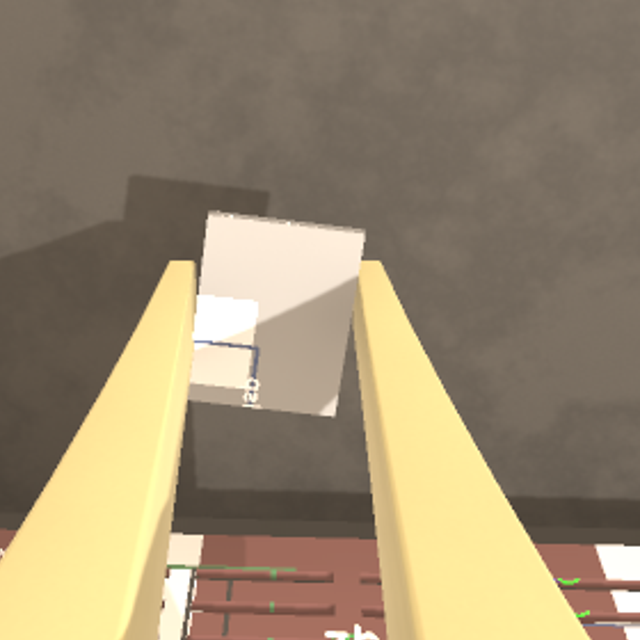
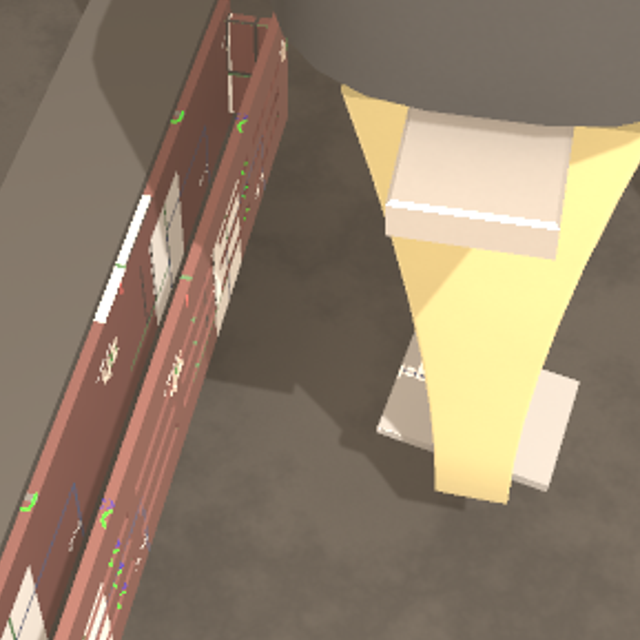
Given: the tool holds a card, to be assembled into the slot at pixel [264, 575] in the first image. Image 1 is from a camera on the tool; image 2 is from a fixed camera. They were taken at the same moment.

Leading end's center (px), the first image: (260,405)
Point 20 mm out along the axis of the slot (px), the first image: (264,483)
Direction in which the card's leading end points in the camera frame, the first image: [-0.13, 0.95, 0.28]
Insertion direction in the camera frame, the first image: [0.00, 0.94, 0.34]
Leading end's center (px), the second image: (396,378)
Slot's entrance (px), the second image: (200,355)
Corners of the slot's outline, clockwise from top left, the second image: (215,304), (215,311), (184,408), (183,401)
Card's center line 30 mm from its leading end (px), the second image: (552,431)
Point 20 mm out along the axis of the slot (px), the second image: (299,374)
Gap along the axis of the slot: 38.7 mm
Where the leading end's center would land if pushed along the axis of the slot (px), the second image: (199,342)
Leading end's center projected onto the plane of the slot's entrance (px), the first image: (261,592)
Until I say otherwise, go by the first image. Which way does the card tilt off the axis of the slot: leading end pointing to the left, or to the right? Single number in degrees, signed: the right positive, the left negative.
-7.6
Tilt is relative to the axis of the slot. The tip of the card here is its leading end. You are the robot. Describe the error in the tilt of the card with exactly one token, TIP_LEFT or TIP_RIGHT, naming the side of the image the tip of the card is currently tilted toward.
TIP_LEFT
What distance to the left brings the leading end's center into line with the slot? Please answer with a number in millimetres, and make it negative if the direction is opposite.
-0.6
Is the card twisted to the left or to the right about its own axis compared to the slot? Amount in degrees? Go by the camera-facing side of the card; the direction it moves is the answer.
Right, 2.0°
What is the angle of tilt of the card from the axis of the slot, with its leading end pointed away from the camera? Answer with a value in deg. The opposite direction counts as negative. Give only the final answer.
-3.5
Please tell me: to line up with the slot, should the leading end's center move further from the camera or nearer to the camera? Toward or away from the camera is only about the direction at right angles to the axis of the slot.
Further
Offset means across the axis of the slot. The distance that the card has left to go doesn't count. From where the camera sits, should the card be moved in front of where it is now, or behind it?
behind
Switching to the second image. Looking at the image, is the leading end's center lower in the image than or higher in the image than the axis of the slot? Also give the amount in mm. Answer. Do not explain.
Higher, 2.5 mm
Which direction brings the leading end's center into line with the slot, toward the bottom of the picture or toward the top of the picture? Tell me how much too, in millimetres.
Down, 2.5 mm
